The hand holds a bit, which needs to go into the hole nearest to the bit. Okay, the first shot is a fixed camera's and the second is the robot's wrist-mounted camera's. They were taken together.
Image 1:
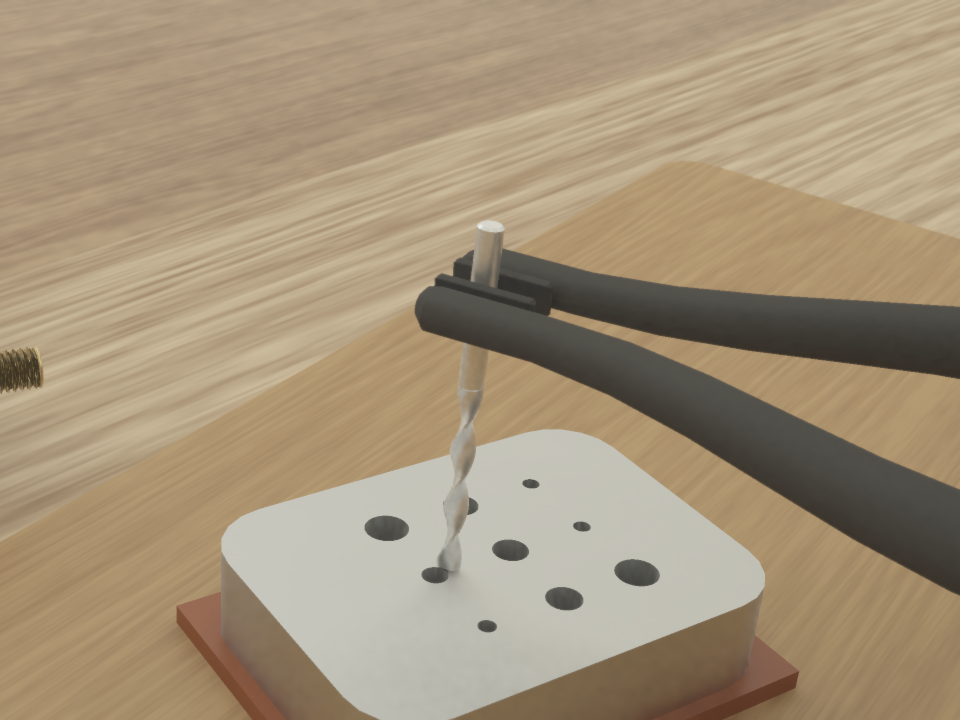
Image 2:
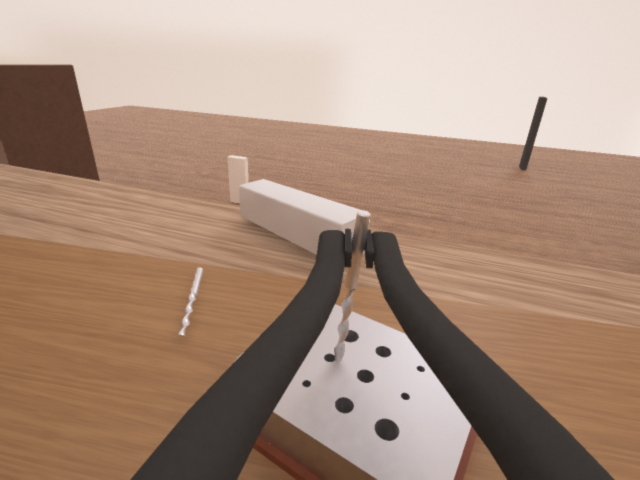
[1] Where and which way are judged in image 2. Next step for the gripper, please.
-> Tilt the bit's top 4° to the left, pivoting on its leading end. Move the bit 2.7 mm to the left and 0.8 mm away from the viewer. Then slide it straight in.
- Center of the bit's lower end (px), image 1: (448, 566)
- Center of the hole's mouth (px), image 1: (434, 575)
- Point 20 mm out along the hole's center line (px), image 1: (444, 461)
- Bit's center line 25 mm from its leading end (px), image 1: (466, 419)
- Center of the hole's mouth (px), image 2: (329, 357)
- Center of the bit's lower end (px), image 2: (337, 359)
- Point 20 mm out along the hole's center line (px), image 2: (333, 310)
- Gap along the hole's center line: 0.2 mm
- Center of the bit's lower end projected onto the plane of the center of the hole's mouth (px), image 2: (337, 360)
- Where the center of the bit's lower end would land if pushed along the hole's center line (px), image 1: (448, 568)
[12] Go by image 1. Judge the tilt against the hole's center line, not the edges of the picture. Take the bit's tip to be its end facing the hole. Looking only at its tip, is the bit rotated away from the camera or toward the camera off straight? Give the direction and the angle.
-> Toward the camera, 3°
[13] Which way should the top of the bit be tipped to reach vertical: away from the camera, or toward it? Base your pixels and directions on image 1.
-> toward
